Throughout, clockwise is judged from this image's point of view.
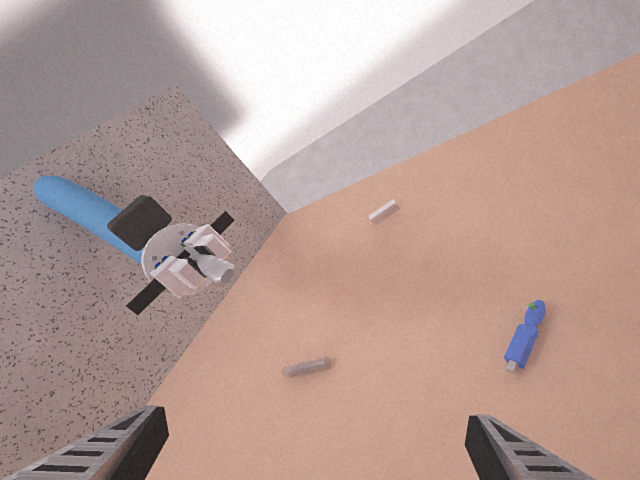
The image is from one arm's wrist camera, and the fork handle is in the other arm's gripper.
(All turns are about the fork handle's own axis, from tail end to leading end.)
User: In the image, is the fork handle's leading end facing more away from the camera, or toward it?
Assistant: Toward
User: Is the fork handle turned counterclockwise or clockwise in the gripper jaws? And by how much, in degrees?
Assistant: Counterclockwise, 8.7 deg
